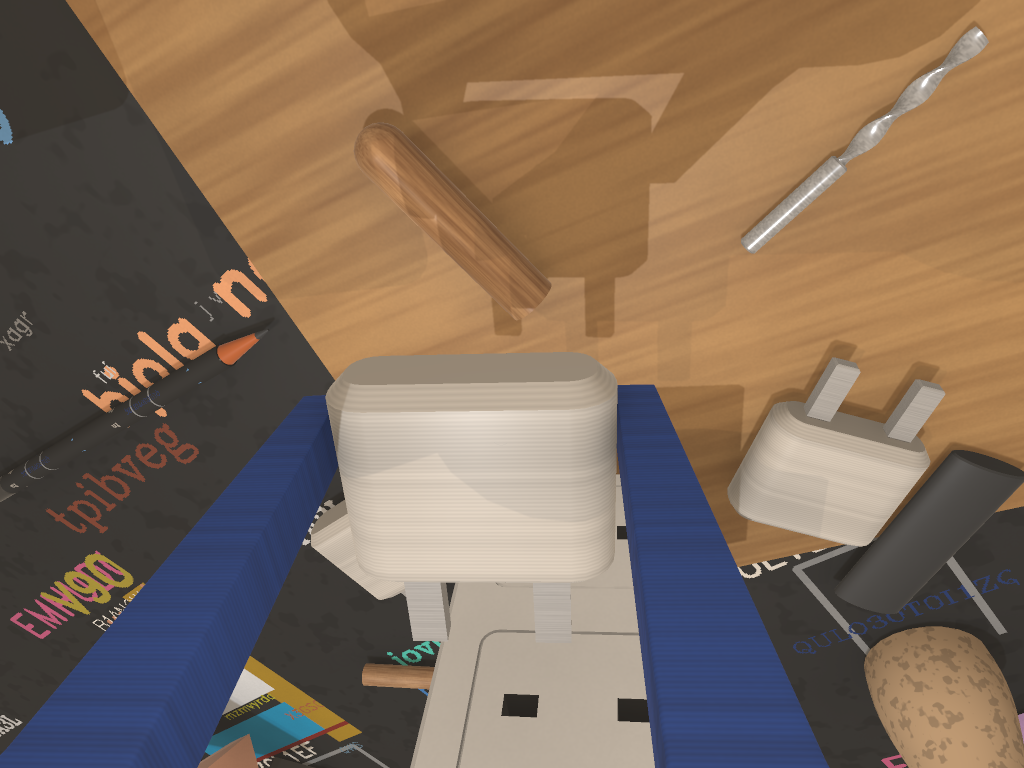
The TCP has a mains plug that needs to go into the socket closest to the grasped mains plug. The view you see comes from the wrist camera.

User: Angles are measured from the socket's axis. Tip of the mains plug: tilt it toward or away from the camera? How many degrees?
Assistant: Away, 6°

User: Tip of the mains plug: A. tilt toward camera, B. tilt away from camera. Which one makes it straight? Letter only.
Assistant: B

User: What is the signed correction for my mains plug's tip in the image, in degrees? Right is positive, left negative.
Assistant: 5°

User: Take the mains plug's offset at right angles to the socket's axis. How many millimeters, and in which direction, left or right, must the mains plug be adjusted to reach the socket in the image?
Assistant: 13 mm, right

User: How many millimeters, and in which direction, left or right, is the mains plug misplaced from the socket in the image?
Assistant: 13 mm, left

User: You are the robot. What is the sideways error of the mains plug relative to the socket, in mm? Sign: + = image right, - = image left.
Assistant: -13 mm

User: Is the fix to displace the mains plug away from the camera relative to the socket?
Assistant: No

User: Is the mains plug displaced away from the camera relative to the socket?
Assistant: Yes

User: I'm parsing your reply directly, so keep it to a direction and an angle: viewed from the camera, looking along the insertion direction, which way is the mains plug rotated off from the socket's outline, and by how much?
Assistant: counterclockwise 4°

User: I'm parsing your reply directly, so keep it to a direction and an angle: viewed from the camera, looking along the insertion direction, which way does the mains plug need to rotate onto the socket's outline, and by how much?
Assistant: clockwise 4°
